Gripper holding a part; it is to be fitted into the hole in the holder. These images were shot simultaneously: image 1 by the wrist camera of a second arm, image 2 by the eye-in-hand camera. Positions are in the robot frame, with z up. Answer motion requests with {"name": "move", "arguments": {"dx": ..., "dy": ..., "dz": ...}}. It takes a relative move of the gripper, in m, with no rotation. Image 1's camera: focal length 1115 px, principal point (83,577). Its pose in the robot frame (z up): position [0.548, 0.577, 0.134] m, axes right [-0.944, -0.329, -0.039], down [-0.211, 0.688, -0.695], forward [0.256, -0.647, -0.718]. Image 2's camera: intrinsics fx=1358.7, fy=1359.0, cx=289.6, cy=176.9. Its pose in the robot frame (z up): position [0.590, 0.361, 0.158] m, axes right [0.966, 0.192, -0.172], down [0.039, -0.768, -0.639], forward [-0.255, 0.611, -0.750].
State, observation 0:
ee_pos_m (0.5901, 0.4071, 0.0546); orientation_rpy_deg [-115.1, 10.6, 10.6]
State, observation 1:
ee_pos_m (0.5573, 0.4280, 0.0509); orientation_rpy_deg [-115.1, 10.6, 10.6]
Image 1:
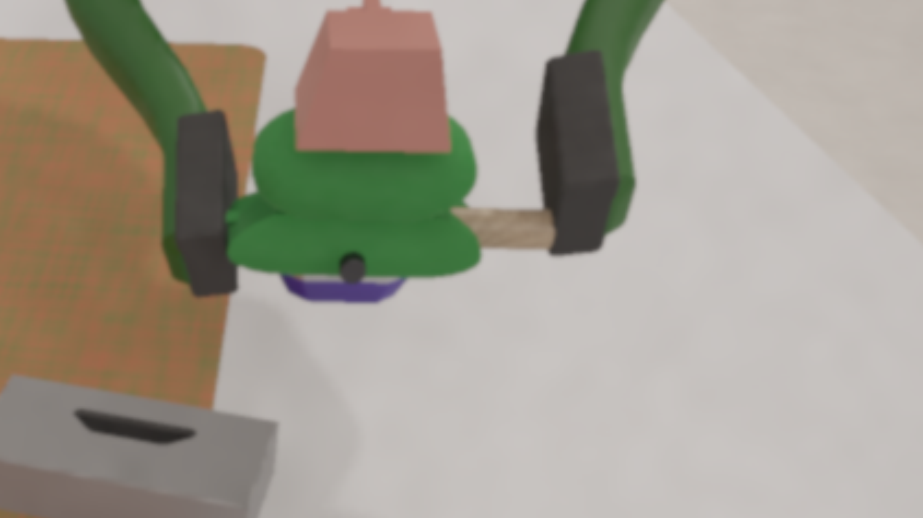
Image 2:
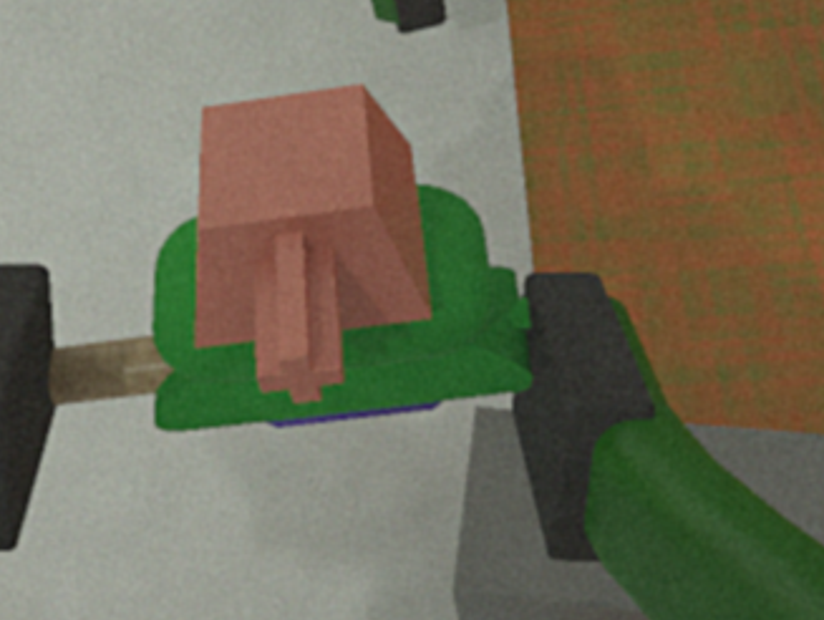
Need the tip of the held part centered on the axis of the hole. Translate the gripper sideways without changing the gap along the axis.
{"name": "move", "arguments": {"dx": 0.0320, "dy": 0.0040, "dz": 0.0000}}

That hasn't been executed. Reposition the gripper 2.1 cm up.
{"name": "move", "arguments": {"dx": 0.0000, "dy": 0.0000, "dz": 0.0210}}
